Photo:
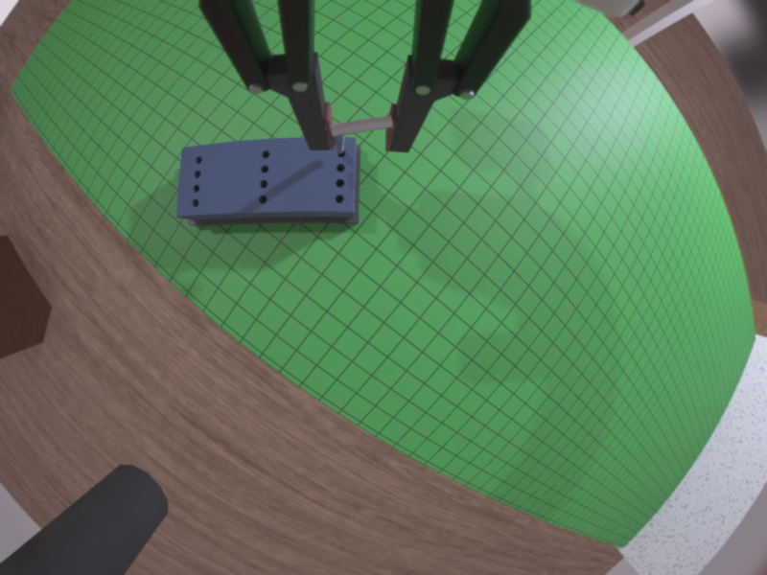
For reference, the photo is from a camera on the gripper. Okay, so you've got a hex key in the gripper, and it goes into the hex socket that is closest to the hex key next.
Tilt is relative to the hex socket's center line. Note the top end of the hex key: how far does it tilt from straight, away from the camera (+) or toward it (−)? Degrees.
-10°

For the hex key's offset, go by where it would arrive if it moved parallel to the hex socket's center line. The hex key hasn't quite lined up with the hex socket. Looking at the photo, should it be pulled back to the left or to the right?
It should be pulled back to the right.
